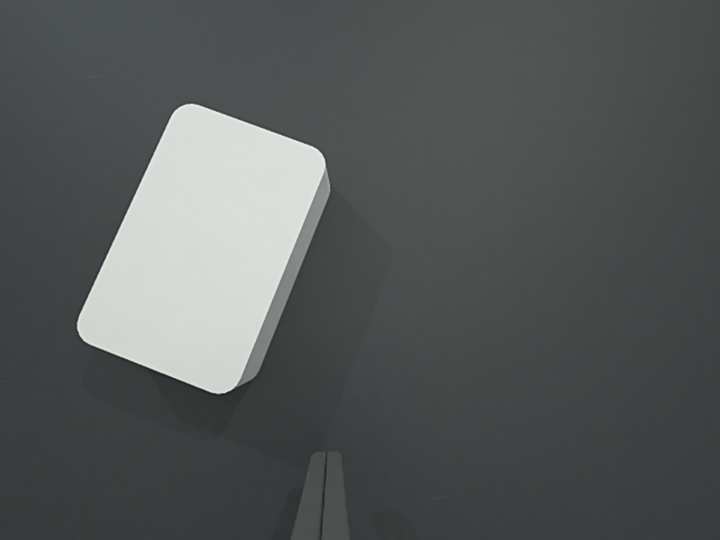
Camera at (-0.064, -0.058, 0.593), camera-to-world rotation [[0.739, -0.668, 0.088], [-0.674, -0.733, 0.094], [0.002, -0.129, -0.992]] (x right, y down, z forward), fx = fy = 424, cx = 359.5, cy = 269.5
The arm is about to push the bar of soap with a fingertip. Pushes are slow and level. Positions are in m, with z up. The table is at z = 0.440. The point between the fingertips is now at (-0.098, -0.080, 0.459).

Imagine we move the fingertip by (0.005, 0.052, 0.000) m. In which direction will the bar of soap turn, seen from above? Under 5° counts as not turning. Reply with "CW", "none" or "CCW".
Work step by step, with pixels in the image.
The push goes from (327, 456) to (229, 315).
In the image, it goes mostly up.
The center of mass is at (217, 249). Projected to the push's height, it's at (209, 245).
The push's line passes left of the center of mass.
Pushing up, left of the center of mass, turns it clockwise.
Answer: CW

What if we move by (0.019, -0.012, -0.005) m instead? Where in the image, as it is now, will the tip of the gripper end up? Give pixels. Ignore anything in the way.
(398, 439)

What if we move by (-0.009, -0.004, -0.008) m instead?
(316, 479)

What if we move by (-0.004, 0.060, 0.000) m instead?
(191, 315)

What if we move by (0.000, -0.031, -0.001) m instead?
(396, 535)
